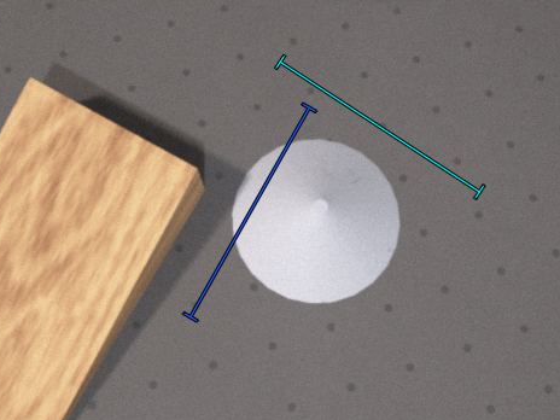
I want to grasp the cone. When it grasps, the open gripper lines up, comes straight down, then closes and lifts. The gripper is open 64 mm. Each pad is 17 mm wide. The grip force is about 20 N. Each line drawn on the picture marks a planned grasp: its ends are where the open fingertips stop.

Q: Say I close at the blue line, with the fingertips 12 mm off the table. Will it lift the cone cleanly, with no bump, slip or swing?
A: No
